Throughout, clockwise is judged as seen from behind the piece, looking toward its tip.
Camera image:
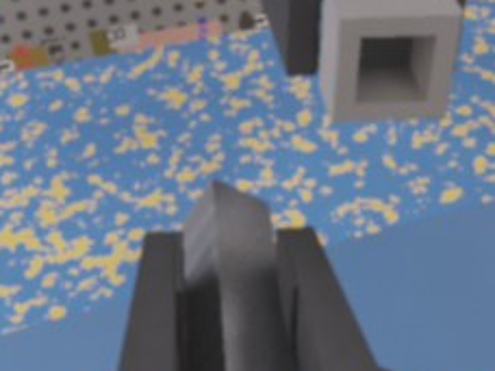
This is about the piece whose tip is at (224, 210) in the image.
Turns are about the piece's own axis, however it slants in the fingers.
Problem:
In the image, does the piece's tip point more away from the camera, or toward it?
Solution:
Away

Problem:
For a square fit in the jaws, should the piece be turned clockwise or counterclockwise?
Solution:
Counterclockwise
